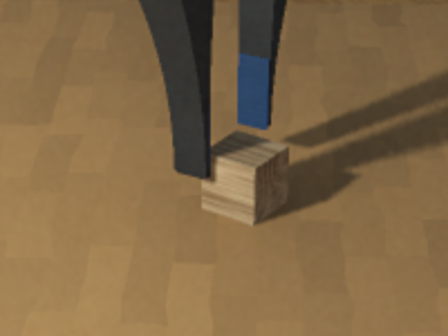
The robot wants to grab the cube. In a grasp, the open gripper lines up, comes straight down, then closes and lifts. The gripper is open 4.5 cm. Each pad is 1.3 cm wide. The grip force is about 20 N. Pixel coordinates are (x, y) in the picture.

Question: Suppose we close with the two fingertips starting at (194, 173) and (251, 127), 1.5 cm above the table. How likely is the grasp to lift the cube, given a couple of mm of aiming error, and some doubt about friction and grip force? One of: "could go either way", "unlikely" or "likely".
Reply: unlikely
